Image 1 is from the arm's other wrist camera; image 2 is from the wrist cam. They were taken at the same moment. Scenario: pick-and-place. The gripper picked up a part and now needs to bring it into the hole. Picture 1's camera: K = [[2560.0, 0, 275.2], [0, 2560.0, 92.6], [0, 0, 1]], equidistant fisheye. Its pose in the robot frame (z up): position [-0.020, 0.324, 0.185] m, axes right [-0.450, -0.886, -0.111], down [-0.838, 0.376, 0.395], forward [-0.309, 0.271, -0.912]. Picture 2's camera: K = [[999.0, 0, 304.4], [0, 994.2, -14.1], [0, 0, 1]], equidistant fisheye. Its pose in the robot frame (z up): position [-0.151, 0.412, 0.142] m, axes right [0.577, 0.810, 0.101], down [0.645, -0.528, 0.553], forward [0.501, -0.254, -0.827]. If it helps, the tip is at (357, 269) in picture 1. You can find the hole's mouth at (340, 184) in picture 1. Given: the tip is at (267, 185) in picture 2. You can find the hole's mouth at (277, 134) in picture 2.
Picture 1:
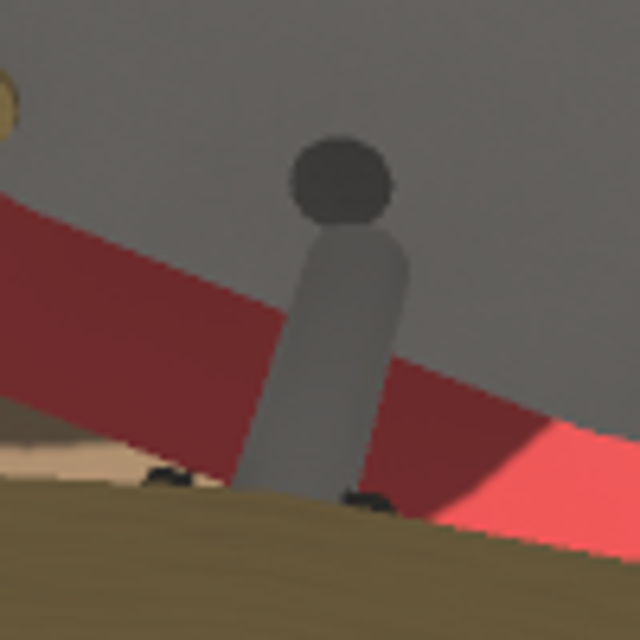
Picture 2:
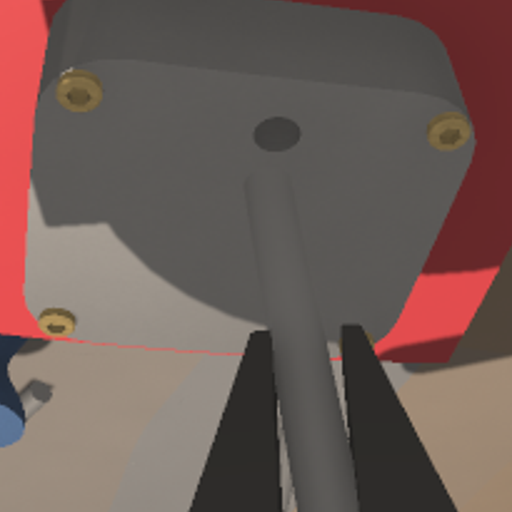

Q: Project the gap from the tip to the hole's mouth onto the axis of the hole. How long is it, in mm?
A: 10 mm

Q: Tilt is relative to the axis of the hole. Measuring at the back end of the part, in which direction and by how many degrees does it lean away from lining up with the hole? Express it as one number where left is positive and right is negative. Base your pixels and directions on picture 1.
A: +3°

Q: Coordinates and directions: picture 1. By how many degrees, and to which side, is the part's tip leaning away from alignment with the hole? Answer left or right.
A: 3 degrees, right

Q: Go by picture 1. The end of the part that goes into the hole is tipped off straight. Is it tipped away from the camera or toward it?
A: toward

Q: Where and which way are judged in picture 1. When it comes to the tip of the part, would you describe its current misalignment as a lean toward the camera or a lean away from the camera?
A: Toward

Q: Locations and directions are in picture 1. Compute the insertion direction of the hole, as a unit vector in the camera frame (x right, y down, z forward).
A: [0.11, -0.40, 0.91]

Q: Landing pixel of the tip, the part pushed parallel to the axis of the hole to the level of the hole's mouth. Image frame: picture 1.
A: (370, 196)

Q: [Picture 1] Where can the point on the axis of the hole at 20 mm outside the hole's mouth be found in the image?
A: (308, 342)

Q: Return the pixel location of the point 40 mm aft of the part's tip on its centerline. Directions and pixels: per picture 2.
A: (319, 457)

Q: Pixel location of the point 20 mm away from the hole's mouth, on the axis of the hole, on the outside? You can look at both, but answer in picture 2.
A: (290, 247)

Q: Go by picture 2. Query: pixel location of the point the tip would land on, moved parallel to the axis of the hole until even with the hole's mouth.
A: (262, 133)

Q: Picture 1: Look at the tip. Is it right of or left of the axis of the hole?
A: Right

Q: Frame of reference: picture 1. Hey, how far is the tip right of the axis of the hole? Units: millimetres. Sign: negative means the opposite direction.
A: 2

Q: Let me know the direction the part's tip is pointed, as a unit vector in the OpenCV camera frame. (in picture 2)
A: [-0.15, -0.52, 0.84]

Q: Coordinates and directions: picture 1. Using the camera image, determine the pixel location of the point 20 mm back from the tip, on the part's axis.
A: (303, 458)

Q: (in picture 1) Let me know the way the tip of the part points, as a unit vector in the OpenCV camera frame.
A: [0.17, -0.42, 0.89]
